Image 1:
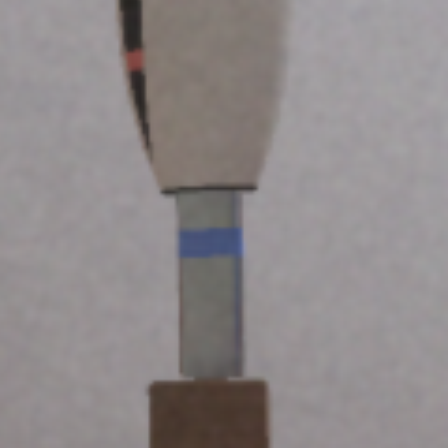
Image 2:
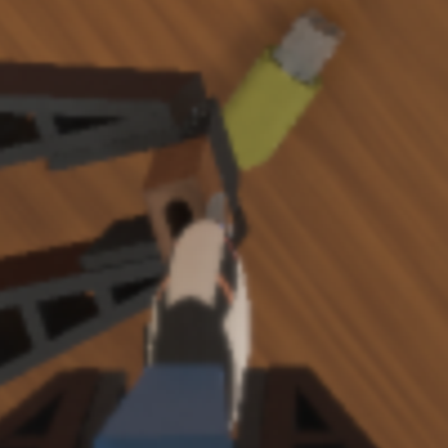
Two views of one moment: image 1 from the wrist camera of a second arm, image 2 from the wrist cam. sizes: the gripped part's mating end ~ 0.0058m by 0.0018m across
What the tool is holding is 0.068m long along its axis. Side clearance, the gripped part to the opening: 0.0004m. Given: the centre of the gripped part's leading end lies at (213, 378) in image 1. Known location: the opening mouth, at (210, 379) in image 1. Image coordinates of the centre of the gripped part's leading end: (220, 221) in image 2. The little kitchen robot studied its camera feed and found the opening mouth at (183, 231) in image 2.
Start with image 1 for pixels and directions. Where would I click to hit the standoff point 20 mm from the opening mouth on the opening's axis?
(203, 134)
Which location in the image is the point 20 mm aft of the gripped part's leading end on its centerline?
(207, 139)
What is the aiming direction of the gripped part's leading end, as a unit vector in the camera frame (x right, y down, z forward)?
[0.02, 1.00, 0.06]
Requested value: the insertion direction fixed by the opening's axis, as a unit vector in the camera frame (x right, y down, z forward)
[0.02, 1.00, 0.06]
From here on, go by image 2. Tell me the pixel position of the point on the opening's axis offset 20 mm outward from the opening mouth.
(167, 297)
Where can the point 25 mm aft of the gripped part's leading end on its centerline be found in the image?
(205, 305)
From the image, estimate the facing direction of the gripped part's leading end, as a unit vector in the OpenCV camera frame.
[0.00, -0.28, 0.96]
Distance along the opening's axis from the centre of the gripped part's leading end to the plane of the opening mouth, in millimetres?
0.2 mm
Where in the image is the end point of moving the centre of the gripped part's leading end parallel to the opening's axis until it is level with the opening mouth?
(220, 220)
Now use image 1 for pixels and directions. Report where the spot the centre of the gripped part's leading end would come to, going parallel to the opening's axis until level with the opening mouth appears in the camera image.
(213, 380)
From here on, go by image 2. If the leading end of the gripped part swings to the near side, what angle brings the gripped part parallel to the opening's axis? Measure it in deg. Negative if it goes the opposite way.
0
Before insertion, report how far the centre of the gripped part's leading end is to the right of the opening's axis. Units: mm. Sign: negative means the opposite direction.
3.2
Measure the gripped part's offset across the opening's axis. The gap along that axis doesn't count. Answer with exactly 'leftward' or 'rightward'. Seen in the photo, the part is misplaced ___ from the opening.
rightward
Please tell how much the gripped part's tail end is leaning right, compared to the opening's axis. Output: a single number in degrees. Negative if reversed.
0
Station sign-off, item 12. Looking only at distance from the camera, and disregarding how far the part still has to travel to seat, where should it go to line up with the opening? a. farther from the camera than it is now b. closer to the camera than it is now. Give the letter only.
a
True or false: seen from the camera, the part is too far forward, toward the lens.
True
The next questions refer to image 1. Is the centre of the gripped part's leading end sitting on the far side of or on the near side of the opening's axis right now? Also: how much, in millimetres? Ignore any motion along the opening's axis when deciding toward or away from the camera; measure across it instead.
3.7 mm to the far side
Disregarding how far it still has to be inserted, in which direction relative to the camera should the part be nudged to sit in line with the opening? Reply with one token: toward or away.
toward
